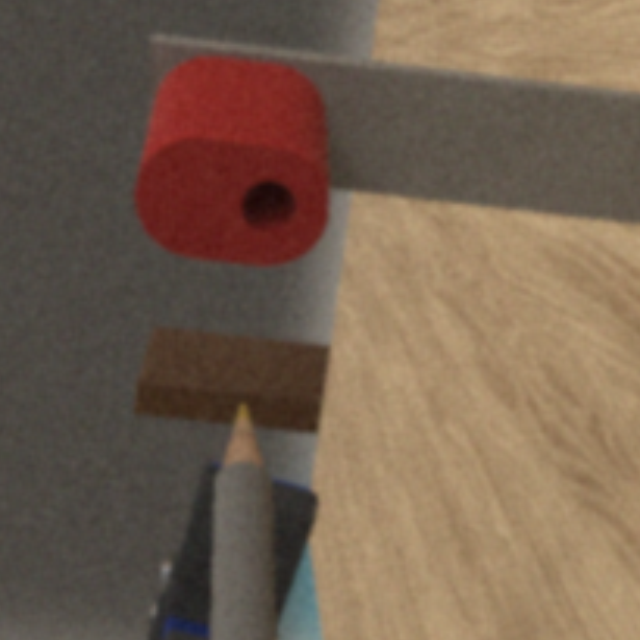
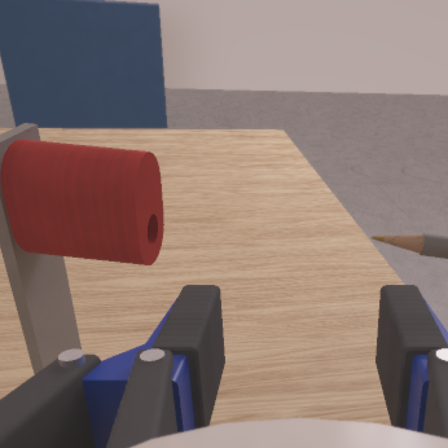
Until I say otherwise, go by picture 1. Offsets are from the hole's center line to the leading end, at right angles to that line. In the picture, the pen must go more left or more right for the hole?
More right
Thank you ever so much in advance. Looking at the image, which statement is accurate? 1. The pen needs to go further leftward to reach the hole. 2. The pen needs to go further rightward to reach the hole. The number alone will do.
2
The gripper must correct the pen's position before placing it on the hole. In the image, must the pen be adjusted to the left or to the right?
To the right
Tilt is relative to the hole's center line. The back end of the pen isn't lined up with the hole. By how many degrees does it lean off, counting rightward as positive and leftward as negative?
+2°
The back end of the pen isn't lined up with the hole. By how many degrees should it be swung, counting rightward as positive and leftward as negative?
-2°
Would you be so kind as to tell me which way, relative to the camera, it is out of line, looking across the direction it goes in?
Toward the camera
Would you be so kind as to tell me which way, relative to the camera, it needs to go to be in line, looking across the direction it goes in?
Away from the camera
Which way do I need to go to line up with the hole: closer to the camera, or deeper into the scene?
Deeper into the scene.
